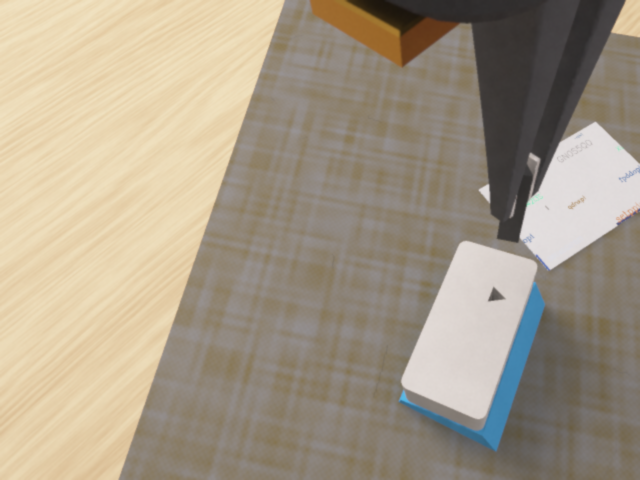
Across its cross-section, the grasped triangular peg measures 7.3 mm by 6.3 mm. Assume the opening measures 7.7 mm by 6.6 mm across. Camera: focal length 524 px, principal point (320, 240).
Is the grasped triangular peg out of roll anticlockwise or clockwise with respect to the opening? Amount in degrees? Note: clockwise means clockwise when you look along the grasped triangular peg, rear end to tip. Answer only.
23° clockwise

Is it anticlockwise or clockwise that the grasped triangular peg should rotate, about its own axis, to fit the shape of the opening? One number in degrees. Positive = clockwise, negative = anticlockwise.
-23

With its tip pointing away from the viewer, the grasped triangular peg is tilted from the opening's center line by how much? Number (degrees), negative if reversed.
-1

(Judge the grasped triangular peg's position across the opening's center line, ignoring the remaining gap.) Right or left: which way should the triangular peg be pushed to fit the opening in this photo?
It should be pushed to the left.

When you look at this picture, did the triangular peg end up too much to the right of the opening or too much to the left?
right

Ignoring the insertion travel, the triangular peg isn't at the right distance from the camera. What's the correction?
Bring it closer to the camera.

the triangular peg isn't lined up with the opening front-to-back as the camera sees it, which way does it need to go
forward, toward the camera
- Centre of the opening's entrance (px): (495, 295)
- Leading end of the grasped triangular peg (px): (508, 236)
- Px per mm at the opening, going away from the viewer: 2.2
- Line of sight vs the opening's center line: 26°
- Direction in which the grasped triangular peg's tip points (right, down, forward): [0.19, 0.54, 0.82]
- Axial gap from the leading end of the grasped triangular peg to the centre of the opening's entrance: 43.9 mm
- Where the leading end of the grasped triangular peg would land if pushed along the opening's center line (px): (500, 291)
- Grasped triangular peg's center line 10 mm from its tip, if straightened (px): (510, 220)
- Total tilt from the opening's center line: 2°
